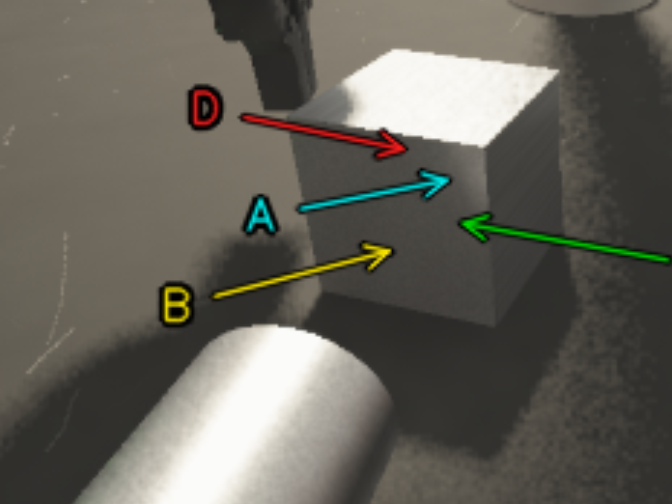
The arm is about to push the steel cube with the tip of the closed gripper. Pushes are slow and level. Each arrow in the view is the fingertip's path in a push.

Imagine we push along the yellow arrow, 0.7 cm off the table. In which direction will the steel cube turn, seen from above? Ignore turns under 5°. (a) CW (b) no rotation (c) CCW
b
